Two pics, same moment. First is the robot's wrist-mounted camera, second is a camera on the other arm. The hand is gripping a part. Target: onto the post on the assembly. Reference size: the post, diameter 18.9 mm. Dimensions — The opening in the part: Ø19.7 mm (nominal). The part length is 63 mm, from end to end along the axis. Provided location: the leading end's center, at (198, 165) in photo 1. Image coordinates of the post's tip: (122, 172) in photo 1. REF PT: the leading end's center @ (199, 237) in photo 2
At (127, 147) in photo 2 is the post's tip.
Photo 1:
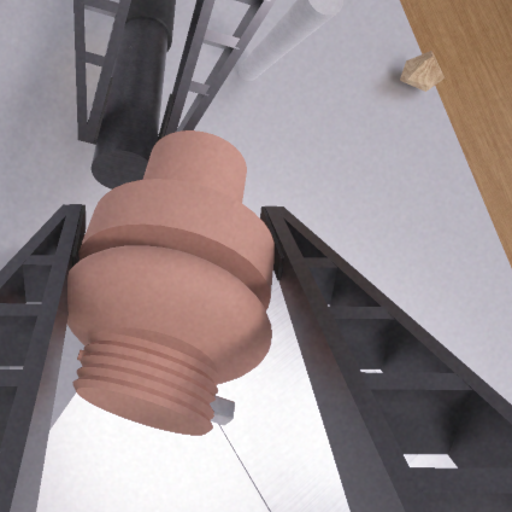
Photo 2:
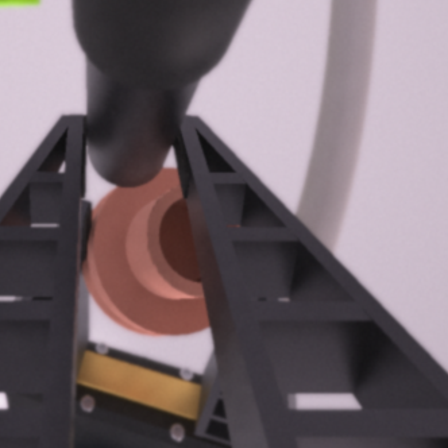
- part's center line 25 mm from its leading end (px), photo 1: (180, 242)
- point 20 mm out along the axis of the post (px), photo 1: (113, 228)
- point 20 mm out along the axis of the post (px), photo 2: (123, 168)
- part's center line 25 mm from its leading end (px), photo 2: (171, 247)
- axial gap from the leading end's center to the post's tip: 7 mm
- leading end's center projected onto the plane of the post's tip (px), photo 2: (205, 233)
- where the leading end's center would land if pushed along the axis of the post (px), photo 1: (198, 144)
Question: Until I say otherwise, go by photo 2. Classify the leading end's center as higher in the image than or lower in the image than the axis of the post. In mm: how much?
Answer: 19 mm lower
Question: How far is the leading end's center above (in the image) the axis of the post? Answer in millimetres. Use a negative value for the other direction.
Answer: -19
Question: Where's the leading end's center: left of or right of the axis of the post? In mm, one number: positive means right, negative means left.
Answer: 17
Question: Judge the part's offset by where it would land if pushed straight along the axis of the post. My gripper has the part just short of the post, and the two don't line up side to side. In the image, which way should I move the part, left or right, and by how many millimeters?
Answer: Left, 17 mm
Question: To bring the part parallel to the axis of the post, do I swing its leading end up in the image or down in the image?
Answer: up
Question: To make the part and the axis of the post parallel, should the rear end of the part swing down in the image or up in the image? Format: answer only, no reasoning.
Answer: down
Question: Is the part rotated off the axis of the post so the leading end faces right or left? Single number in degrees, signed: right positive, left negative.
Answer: 8
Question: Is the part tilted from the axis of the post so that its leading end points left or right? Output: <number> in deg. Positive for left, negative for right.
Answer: -8
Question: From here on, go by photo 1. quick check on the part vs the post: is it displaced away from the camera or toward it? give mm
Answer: toward the camera, 15 mm
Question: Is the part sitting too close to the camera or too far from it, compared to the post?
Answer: Too close
